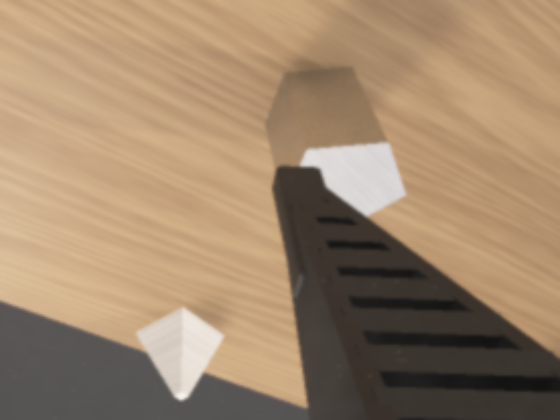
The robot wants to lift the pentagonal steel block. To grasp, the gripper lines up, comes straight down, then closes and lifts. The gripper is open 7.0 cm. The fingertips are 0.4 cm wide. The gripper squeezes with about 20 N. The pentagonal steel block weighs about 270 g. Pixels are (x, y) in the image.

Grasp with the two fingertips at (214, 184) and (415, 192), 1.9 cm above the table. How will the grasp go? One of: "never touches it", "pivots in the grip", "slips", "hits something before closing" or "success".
slips
